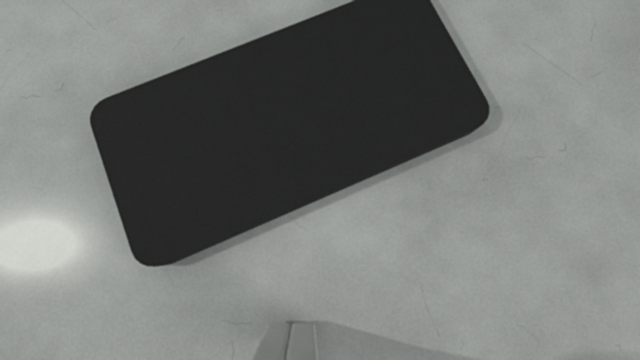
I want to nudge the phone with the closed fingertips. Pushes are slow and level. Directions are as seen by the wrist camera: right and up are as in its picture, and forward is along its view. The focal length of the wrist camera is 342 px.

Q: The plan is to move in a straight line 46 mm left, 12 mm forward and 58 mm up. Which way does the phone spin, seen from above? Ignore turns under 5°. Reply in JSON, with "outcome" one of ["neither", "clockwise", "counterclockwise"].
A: {"outcome": "clockwise"}
